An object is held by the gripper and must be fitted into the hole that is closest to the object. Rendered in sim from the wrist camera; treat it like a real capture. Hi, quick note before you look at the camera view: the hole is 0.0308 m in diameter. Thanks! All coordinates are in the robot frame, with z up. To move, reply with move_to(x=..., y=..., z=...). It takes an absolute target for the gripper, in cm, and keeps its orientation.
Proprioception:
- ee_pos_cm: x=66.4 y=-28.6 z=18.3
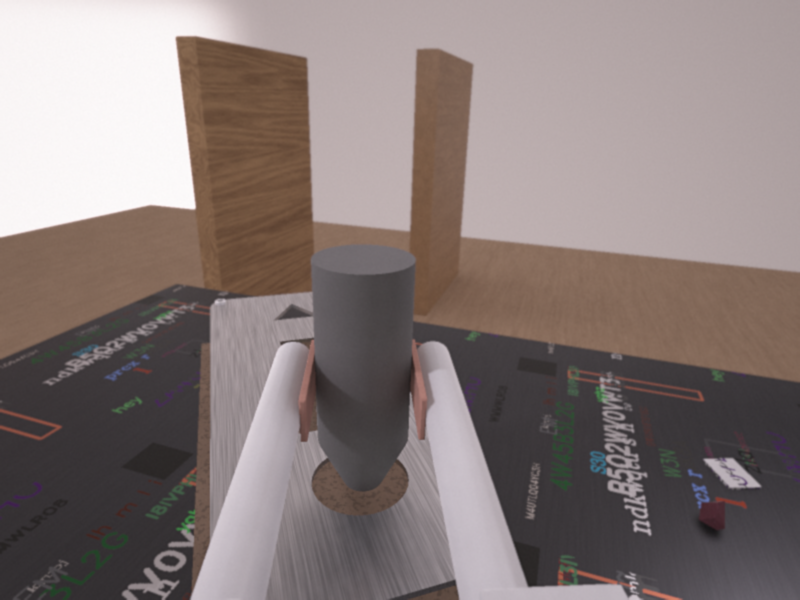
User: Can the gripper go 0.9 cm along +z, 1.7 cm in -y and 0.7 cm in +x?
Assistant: move_to(x=67.1, y=-30.3, z=19.2)

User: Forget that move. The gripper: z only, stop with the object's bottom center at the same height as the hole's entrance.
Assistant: move_to(x=66.4, y=-28.6, z=18.3)
